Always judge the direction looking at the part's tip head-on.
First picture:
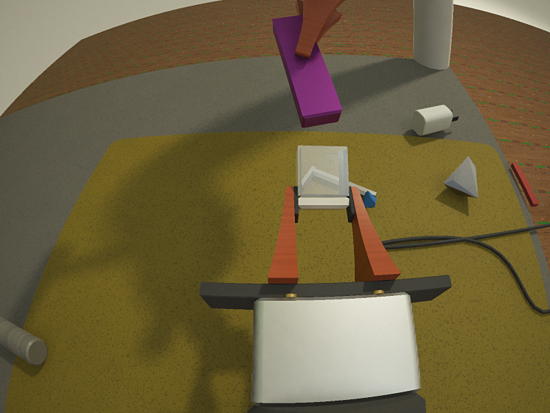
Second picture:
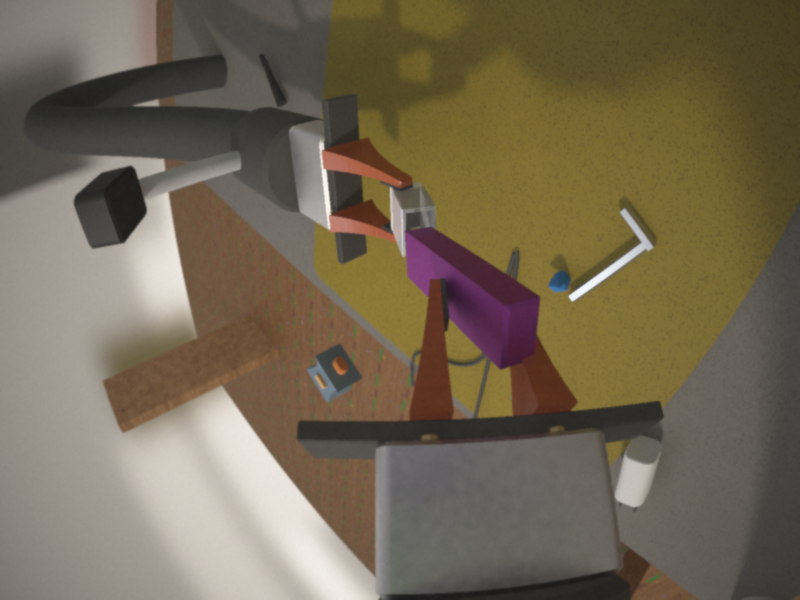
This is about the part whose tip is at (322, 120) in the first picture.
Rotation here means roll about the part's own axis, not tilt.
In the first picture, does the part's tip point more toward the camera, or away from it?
Toward
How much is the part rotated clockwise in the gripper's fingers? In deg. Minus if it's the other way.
2
